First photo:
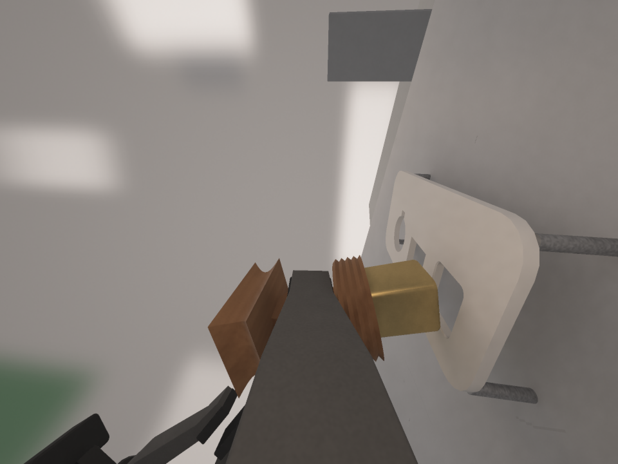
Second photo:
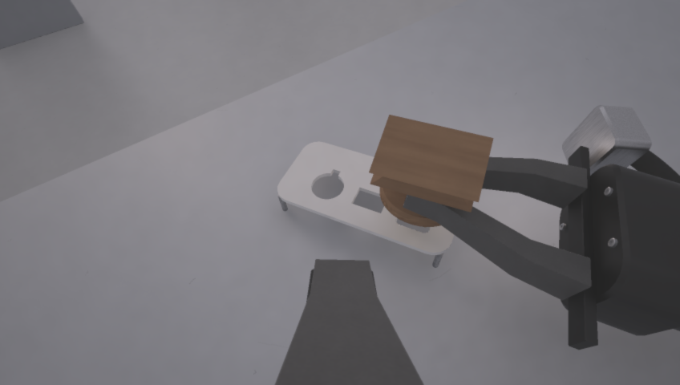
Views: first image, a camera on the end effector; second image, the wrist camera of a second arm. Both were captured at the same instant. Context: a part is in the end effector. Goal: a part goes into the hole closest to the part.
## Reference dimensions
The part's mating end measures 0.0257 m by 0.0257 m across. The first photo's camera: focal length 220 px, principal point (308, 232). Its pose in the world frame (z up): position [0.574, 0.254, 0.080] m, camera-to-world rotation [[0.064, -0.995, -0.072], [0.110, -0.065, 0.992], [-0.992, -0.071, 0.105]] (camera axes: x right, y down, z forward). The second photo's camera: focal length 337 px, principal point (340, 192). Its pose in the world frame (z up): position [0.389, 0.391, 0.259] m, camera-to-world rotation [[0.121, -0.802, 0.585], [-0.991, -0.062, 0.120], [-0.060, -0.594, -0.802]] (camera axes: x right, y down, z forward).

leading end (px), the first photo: (427, 292)
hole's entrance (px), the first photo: (442, 297)
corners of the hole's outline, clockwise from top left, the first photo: (437, 259), (464, 291), (447, 341), (425, 301)
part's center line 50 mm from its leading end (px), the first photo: (323, 307)
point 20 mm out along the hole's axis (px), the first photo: (397, 293)
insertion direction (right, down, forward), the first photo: [0.99, 0.07, -0.11]
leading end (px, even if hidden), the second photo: (416, 209)
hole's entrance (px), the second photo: (415, 215)
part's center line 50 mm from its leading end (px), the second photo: (422, 184)
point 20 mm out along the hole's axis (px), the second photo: (419, 201)
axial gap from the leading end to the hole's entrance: 6.6 mm
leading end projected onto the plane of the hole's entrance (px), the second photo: (415, 213)
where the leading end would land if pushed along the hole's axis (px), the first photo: (441, 293)

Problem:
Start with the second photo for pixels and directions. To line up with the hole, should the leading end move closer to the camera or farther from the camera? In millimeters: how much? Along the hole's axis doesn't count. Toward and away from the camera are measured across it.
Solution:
closer, 1.5 mm

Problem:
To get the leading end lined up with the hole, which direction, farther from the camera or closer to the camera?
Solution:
closer

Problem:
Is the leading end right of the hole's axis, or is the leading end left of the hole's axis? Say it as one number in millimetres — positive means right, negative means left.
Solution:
-0.9

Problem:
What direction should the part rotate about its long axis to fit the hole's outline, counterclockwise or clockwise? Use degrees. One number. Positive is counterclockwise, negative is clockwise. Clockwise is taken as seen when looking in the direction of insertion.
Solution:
-4

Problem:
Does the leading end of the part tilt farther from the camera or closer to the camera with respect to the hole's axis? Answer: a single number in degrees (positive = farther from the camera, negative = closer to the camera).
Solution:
15

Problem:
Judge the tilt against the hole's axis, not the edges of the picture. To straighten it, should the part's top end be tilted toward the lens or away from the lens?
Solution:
Away from the lens, 15 degrees.

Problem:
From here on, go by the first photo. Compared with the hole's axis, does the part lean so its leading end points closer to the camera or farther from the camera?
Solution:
closer

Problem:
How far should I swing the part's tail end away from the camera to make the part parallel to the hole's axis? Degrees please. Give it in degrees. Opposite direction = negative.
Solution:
-6
